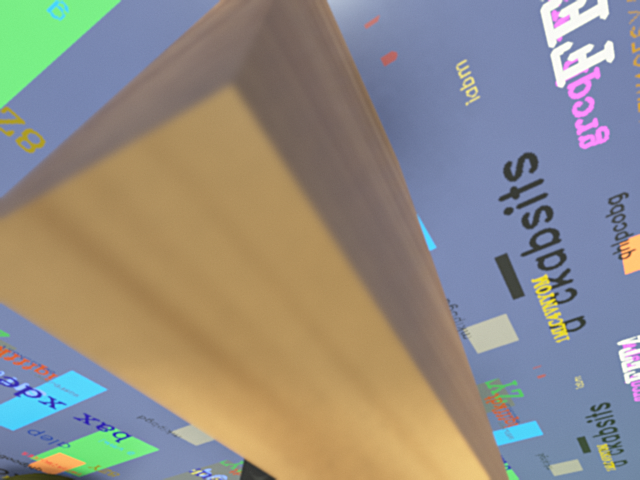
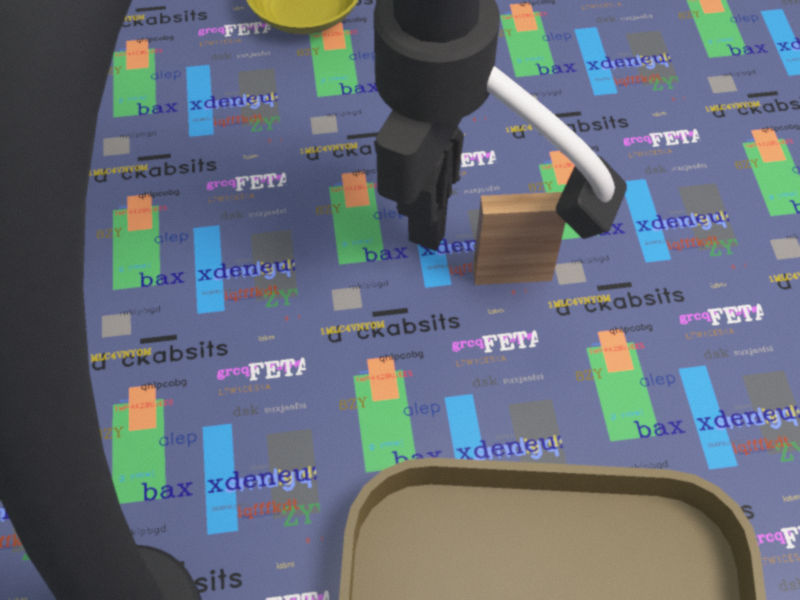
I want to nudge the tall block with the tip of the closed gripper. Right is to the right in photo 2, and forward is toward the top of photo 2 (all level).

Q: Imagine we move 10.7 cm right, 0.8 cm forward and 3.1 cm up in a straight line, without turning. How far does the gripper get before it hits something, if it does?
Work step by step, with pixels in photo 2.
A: Path of the gripper's tip: (426, 237) to (573, 204)
Height above the table: 1.3 cm to 4.4 cm
After 3.0 cm, a finger hits the tall block at (479, 208).
Answer: About 3.0 cm
